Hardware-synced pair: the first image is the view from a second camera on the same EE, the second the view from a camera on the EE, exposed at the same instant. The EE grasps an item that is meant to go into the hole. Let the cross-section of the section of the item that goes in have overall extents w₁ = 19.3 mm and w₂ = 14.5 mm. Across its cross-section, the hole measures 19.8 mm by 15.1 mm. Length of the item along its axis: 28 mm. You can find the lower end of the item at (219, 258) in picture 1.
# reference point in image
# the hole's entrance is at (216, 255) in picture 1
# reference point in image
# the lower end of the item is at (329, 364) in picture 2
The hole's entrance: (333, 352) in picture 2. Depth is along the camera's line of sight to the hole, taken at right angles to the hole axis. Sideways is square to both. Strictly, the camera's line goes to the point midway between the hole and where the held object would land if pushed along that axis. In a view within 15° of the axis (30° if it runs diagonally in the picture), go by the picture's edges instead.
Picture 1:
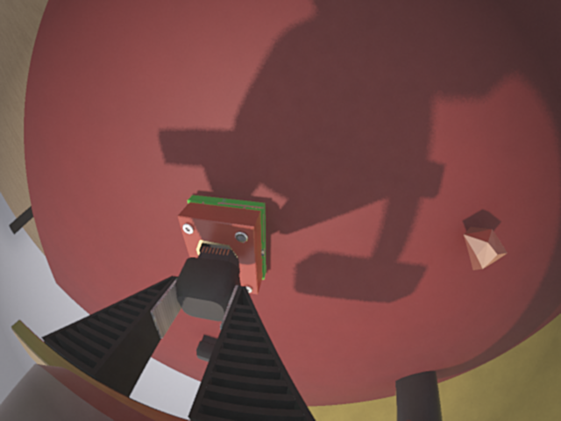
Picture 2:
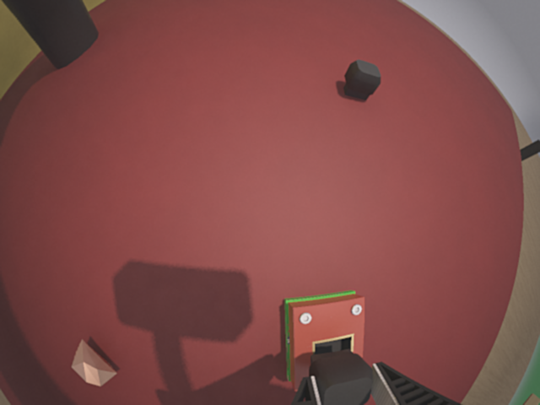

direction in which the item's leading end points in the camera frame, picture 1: [0.06, -0.55, 0.83]
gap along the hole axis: 5.0 mm
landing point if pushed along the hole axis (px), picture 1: (222, 251)
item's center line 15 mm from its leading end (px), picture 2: (338, 379)
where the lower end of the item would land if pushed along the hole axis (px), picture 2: (326, 360)
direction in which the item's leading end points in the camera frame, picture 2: [0.00, 0.23, 0.97]
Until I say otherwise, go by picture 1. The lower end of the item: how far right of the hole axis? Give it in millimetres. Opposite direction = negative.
1.6
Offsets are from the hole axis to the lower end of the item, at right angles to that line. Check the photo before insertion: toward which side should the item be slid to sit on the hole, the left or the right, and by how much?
The left, 1.6 mm
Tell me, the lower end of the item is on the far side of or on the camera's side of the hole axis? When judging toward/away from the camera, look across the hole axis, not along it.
camera's side
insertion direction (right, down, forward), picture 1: [0.15, -0.55, 0.82]
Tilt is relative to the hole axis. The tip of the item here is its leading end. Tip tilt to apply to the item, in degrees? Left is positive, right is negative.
-4.8°
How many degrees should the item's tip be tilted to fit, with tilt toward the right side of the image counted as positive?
4.8°
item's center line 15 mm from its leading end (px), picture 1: (210, 284)
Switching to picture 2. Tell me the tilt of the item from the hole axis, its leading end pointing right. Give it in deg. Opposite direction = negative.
4.6
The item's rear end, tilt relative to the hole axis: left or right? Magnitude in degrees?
4.6 degrees left
